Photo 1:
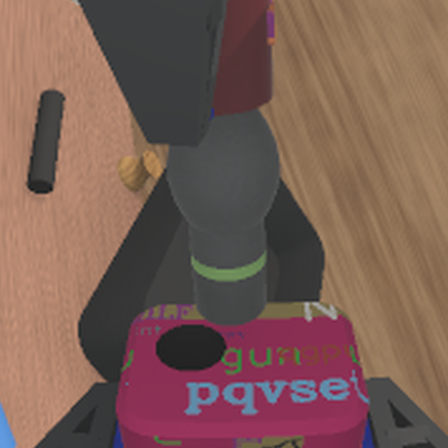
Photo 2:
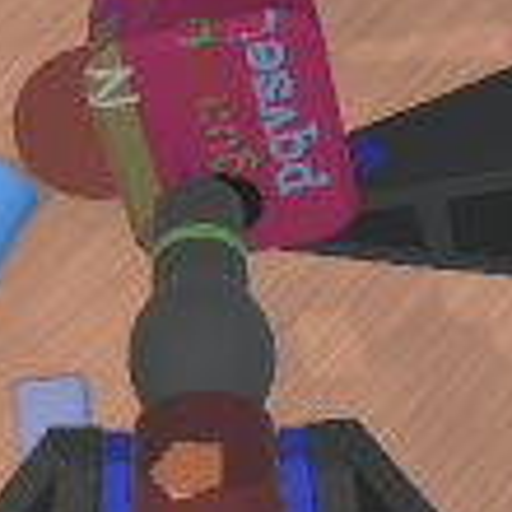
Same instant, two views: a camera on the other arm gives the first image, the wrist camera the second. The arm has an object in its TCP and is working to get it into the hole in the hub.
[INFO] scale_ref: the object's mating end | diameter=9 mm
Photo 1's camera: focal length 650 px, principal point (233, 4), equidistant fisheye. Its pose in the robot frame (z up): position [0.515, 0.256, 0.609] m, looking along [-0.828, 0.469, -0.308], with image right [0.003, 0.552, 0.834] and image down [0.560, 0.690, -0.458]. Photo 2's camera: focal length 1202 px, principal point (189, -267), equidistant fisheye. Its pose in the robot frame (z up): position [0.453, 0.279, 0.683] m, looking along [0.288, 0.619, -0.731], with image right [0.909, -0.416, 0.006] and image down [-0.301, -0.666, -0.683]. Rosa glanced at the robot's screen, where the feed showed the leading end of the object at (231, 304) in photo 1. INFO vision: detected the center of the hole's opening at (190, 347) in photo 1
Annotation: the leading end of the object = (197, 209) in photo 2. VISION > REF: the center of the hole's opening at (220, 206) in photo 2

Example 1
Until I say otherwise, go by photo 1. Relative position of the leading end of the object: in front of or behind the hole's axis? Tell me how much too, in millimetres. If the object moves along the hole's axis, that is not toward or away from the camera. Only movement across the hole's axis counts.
1 mm behind
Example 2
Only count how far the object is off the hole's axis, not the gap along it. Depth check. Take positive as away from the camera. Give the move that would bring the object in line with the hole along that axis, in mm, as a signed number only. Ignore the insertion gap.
-1
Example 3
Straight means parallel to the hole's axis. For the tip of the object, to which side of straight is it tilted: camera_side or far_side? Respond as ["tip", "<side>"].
["tip", "camera_side"]
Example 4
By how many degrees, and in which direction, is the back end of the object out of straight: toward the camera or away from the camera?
2°, away from the camera
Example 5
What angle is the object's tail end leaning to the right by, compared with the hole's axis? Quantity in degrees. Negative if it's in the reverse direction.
-1
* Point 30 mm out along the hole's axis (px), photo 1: (177, 149)
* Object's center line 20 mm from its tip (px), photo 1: (223, 169)
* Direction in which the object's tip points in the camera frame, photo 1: [0.04, 0.97, 0.23]
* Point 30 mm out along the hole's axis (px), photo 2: (238, 415)
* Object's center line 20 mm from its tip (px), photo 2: (201, 354)
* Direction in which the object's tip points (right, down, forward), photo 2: [-0.01, -0.31, 0.95]
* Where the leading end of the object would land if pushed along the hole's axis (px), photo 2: (195, 171)
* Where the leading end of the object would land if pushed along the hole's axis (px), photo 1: (232, 339)
